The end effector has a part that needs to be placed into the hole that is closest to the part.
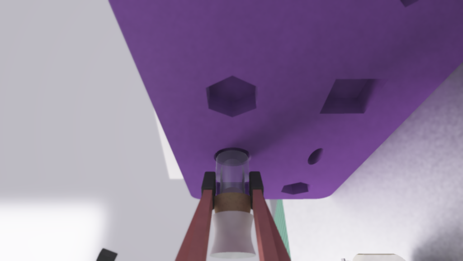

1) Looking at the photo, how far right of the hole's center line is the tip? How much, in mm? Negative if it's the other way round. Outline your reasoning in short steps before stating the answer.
Tip at (232, 158), hole at (232, 157)
Gap along the axis ≈ 0.9 mm
Pushed straight in, it lands at (232, 156)
Its miss has a component of 0.3 px left
Scale that way ≈ 1.57 px/mm
Offset = 0.3 / 1.57 = 0.2 mm
Final answer: -0.2
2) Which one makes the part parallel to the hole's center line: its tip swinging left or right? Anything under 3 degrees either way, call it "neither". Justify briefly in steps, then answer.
Tip at (232, 158)
50 mm back along its center line: (232, 246)
If it were straight, that would be at (232, 246)
The difference has a component of 0.2 px left
At about 2.0 px/mm, that's 0.2 / 2.0 = 0.1 mm
Its tail end leans asin(0.1 / 50) = 0° that way
Final answer: neither
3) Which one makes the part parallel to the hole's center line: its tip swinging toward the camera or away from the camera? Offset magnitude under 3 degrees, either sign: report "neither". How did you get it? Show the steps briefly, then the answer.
If it were straight, the part would be seen about 61° from end-on
It's seen about 61° from end-on
Its tail end leans 61 - 61 = 0°
Final answer: neither
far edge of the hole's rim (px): (232, 165)
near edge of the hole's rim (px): (232, 148)
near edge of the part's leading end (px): (232, 150)
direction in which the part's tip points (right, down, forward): [0.00, -0.81, 0.59]
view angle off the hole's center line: 61 degrees
